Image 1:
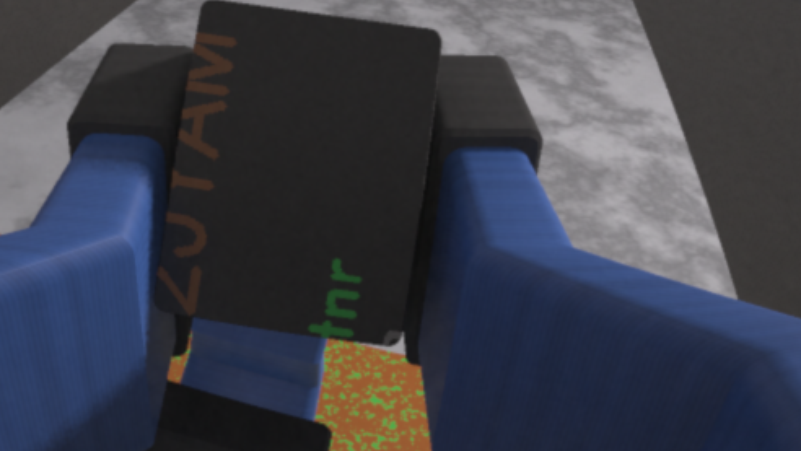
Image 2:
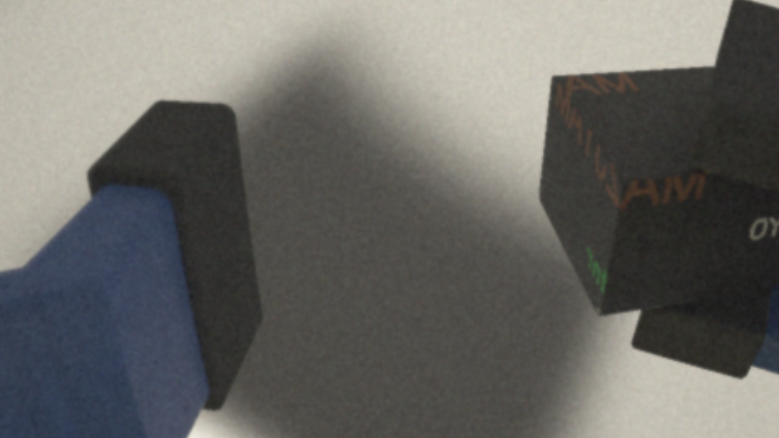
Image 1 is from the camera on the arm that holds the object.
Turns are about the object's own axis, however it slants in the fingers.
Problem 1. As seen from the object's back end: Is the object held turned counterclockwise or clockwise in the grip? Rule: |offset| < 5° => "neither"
clockwise
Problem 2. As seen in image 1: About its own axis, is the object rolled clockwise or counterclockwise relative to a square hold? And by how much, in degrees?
clockwise, 6°
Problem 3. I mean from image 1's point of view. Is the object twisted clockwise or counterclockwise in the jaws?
clockwise
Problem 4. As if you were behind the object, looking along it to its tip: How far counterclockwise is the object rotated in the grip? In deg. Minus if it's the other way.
-6
